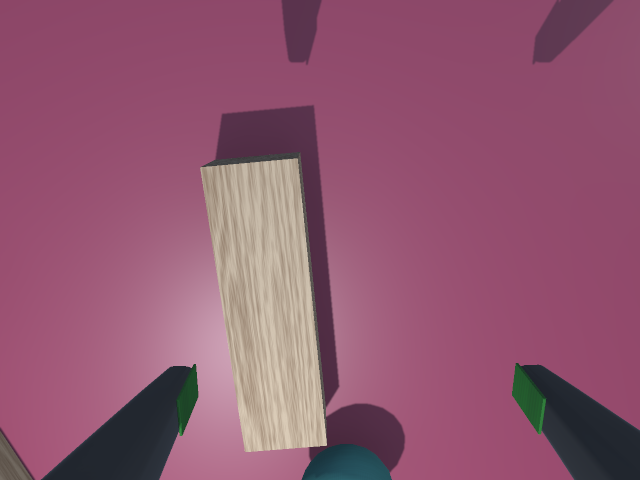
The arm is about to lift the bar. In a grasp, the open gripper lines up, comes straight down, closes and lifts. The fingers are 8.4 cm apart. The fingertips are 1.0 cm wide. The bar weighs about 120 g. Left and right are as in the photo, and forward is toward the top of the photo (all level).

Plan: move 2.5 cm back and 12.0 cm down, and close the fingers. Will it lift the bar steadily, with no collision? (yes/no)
no

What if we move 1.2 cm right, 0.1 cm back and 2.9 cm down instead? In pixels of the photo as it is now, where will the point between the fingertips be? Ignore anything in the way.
(384, 334)
